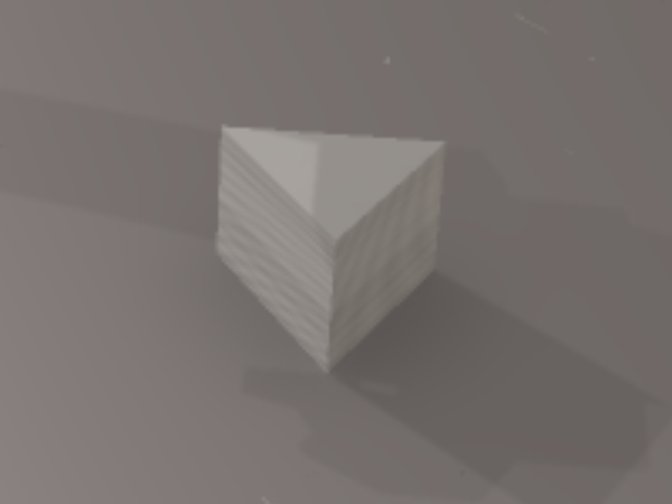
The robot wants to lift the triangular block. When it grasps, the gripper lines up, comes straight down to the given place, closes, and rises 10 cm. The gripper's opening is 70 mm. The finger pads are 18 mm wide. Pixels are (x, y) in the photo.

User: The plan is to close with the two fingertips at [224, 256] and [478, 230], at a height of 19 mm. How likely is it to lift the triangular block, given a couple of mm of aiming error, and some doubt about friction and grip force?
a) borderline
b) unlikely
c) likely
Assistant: a
